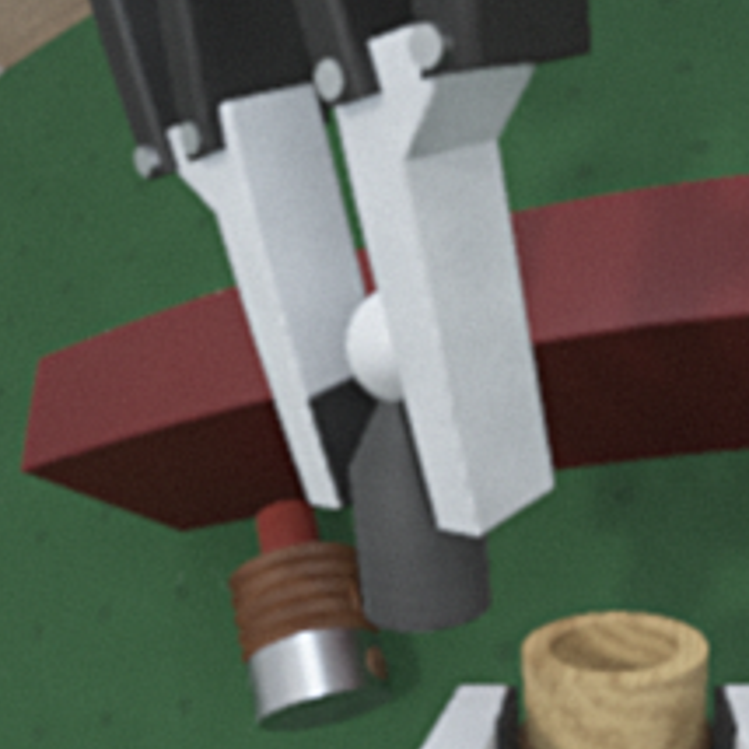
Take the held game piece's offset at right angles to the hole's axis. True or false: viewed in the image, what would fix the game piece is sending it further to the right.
True
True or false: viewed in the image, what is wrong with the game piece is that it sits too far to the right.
False
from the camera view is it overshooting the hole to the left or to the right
to the left
